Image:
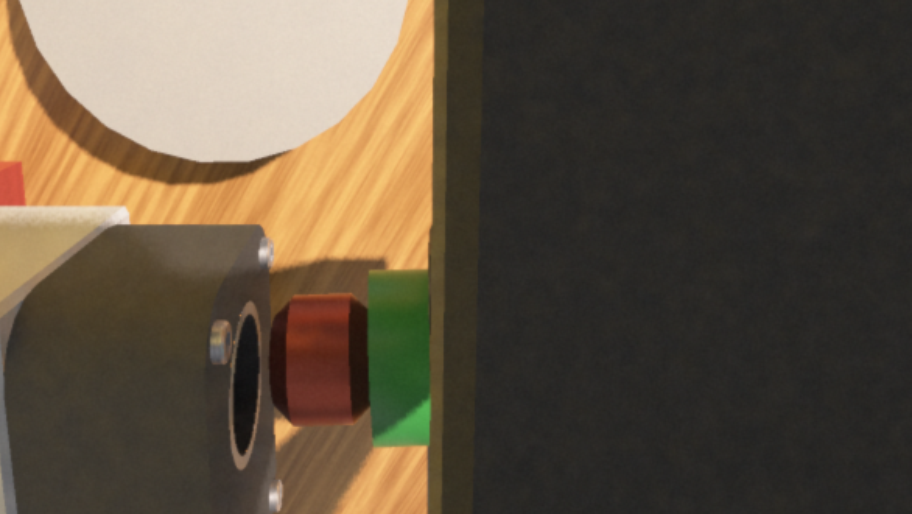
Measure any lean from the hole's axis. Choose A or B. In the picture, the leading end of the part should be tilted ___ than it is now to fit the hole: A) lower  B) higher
B

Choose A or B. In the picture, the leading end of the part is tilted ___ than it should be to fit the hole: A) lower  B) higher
A

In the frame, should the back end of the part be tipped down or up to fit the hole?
down

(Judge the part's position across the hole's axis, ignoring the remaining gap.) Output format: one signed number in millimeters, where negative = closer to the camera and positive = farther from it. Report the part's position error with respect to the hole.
3.2

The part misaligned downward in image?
No

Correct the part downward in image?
Yes
